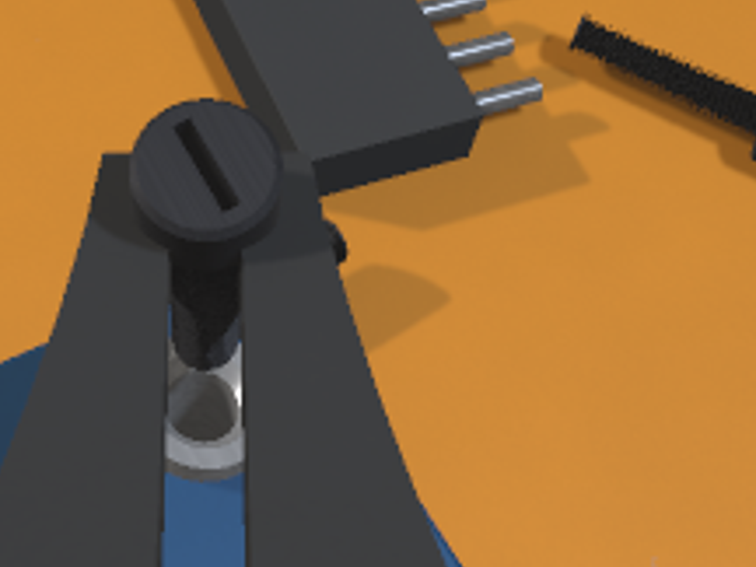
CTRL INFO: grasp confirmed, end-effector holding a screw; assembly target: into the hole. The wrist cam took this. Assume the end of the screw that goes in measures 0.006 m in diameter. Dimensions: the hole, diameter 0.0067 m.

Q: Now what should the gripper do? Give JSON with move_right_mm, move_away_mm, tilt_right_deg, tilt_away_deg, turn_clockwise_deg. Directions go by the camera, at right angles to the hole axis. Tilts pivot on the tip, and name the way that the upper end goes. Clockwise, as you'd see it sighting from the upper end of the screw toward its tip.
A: {"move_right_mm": 1.3, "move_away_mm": -2.4, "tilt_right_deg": 6, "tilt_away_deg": 11, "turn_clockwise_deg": 0}
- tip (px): (205, 338)
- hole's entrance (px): (203, 398)
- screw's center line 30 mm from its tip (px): (206, 183)
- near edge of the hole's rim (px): (194, 432)
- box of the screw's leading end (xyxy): [171, 306, 238, 371]
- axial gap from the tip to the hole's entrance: 5.3 mm
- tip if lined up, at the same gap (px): (212, 366)
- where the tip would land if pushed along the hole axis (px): (196, 370)
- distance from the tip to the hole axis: 2.7 mm
